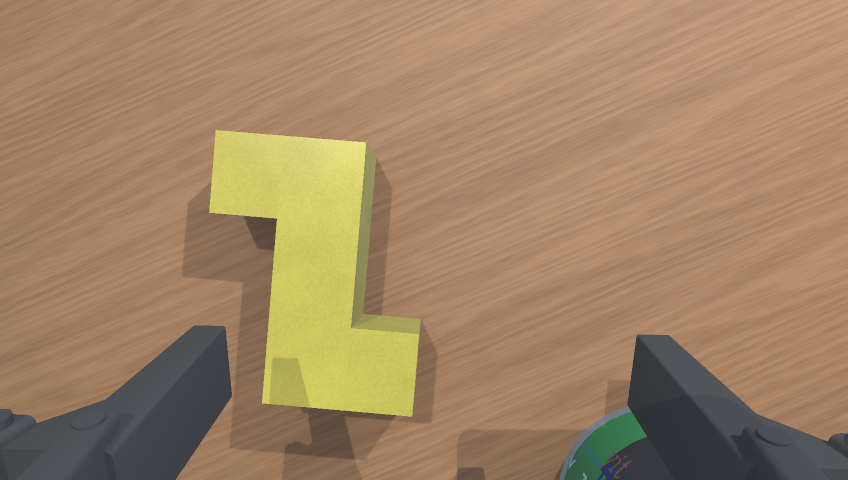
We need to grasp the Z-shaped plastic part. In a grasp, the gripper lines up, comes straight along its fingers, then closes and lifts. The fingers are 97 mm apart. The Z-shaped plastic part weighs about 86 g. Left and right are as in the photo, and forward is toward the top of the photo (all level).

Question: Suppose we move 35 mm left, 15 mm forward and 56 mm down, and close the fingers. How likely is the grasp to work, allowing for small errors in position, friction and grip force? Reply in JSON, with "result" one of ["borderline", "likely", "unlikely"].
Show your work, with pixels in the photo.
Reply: Open fingertips: [192, 279] and [469, 284]
Their height above the table: 10 mm
Way in: clear.
The fingers overlap it by 23 mm from their tips.
Width at the pads: 47 mm
Once gripped, the pads press on it about 10° from head-on.
Weight: about 86 g
Center of mass: [323, 270]
The pads can hold that.
Answer: {"result": "likely"}
